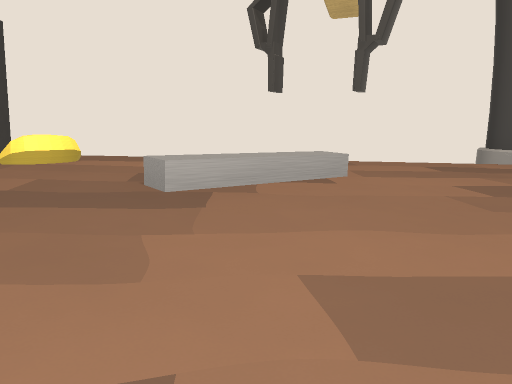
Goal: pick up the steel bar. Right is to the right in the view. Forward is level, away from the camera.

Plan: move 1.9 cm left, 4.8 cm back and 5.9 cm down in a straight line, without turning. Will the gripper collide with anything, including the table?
No.
